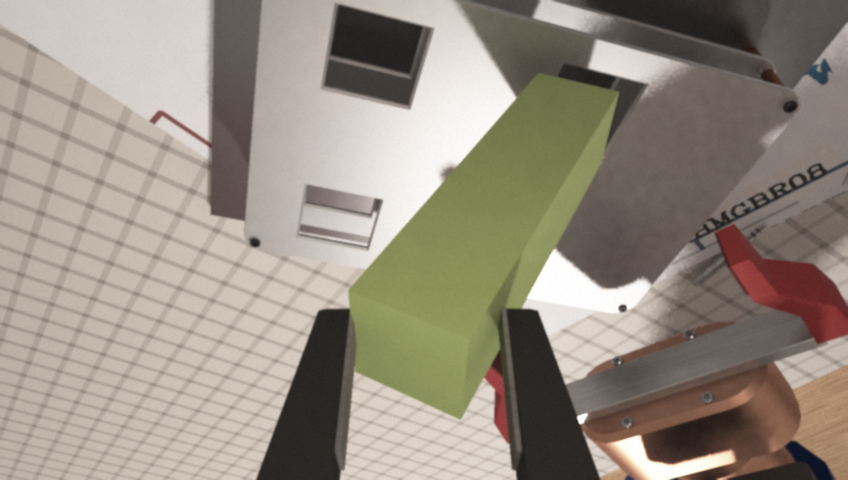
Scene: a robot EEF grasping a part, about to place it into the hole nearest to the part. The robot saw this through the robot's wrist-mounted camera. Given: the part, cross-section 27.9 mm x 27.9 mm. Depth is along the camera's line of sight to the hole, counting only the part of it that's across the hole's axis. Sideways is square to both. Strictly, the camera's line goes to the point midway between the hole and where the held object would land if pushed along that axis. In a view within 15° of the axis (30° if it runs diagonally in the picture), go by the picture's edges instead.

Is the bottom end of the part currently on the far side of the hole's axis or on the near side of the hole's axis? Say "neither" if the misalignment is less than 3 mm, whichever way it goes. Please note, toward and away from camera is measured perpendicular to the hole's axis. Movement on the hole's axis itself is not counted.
Near side
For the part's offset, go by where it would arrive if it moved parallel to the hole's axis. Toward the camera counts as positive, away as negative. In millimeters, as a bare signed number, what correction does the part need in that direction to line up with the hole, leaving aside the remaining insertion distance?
-9.5
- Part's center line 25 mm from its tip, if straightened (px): x=583, y=164
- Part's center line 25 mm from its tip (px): x=547, y=152
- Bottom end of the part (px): x=570, y=119
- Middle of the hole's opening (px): x=585, y=111
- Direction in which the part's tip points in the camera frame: [0.46, -0.58, 0.68]
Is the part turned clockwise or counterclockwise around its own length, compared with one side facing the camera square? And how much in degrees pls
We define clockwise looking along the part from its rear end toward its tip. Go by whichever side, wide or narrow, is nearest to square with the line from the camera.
Counterclockwise, 21.0 degrees
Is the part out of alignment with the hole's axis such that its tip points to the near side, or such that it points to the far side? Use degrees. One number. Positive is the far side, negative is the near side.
16.9
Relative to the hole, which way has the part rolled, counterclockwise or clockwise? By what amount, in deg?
Counterclockwise, 15.3 degrees
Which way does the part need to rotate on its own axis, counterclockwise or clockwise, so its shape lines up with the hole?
Clockwise
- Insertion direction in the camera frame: [0.00, -0.72, 0.69]
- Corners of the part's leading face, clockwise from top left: x=538, y=72, x=619, y=91, x=601, y=163, x=527, y=143
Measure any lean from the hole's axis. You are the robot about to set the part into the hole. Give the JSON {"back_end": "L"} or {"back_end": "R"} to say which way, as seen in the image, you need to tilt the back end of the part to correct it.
{"back_end": "R"}
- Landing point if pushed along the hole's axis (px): x=564, y=96
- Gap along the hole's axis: 14.1 mm
